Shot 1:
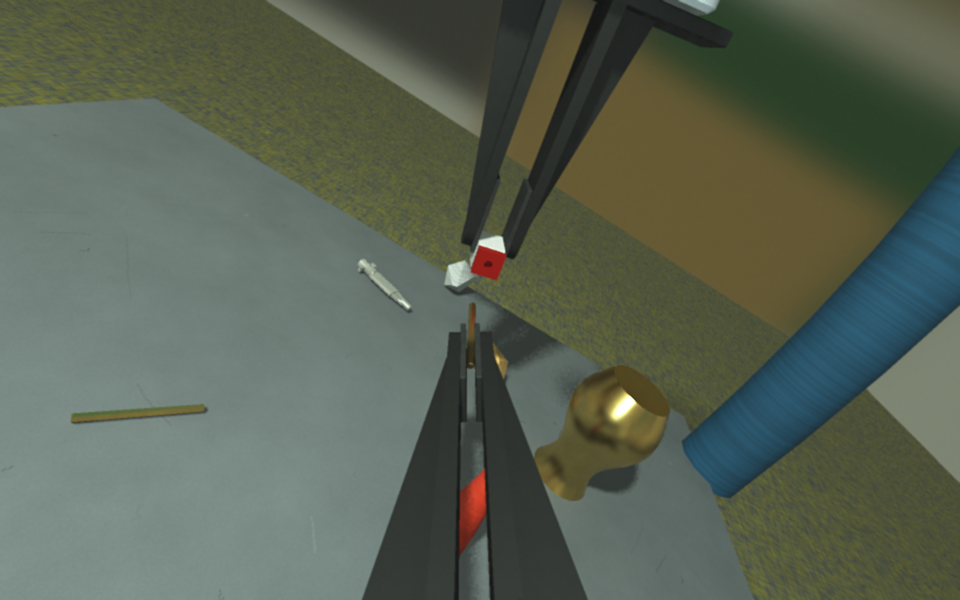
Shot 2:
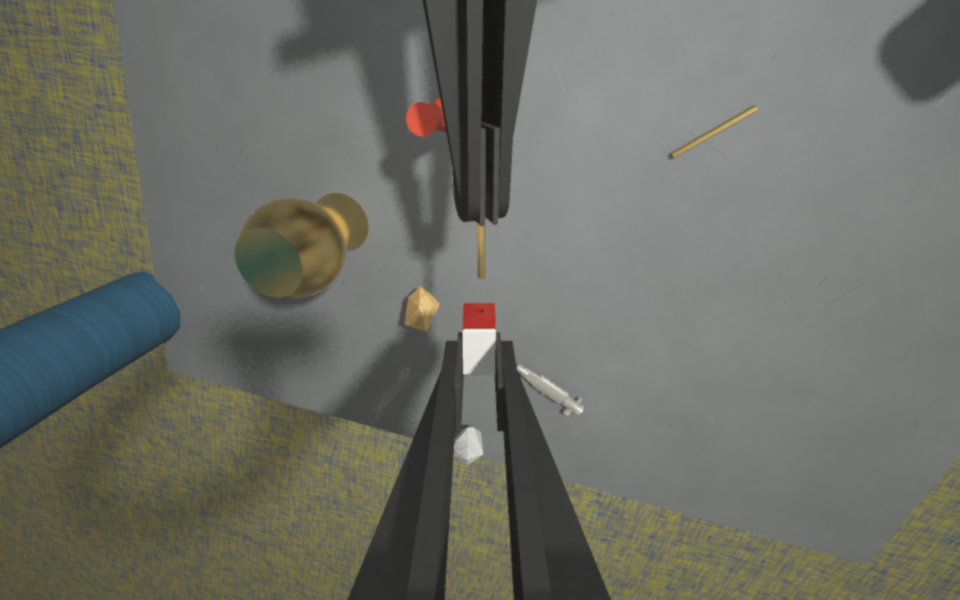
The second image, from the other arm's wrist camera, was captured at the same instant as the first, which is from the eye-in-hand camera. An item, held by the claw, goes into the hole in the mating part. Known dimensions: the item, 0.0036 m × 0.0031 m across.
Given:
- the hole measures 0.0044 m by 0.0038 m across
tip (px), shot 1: (472, 305)
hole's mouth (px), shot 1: (488, 264)
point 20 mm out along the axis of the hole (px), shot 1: (490, 283)
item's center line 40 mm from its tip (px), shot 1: (470, 363)
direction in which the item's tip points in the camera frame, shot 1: [0.01, -0.58, 0.81]
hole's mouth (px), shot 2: (479, 310)
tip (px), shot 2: (481, 278)
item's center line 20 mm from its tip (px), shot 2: (481, 233)
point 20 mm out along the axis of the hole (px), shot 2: (479, 265)
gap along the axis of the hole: 5.3 mm
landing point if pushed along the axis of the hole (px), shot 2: (481, 288)
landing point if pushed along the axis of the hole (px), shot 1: (472, 299)
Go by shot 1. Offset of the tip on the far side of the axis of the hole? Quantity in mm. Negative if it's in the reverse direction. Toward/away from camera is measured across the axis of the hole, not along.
17.8
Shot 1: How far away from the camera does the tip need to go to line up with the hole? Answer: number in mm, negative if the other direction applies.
-17.8
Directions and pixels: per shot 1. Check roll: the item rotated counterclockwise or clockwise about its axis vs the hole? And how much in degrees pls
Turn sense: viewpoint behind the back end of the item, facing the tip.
Hard to tell from this view: probably between 22.0° clockwise and 12.0° counterclockwise. A closer look or another angle would help.
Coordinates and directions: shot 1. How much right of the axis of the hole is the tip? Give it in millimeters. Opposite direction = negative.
-8.5
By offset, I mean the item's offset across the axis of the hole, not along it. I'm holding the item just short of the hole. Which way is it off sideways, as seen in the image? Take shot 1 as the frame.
Left.
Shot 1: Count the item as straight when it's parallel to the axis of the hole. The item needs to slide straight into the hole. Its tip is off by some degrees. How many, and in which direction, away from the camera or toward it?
8.1 degrees, toward the camera.
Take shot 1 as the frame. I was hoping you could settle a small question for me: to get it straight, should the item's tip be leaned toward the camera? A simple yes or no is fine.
No
